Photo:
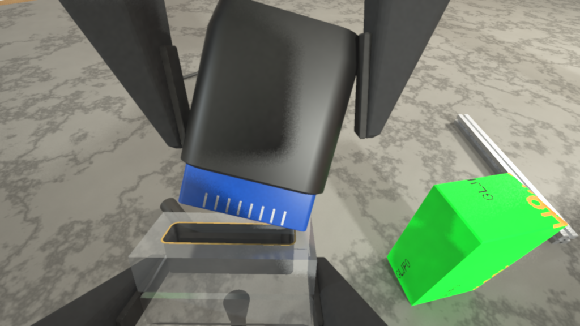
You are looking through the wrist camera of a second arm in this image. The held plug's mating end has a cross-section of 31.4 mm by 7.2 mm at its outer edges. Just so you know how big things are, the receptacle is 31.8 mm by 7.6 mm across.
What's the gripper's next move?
Tilt the held plug's rear end 16° left and 12° toward the camera, pivoting on its leading end. Shift the held plug 3.7 mm left and 0.8 mm toward the camera. Then push it straight in.

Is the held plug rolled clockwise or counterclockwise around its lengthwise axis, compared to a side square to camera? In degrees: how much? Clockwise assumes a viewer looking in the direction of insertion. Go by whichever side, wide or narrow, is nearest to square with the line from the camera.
3° clockwise

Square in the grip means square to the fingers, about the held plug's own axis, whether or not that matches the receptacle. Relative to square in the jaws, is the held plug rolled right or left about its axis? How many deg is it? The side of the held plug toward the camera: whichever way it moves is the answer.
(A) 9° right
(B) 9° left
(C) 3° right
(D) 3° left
C

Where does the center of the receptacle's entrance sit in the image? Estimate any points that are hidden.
(230, 233)

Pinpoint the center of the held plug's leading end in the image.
(244, 213)

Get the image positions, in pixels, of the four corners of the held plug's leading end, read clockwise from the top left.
(176, 202), (187, 194), (303, 222), (306, 232)

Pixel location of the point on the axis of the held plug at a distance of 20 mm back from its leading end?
(263, 135)

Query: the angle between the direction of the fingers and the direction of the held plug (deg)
24

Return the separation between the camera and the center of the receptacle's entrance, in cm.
6.9 cm

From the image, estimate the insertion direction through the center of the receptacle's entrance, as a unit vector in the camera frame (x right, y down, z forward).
[-0.02, 0.92, 0.39]

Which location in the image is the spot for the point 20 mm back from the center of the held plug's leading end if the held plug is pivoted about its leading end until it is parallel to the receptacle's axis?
(240, 136)

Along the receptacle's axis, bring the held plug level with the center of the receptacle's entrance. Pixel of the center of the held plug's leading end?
(245, 229)

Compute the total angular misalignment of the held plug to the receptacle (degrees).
20
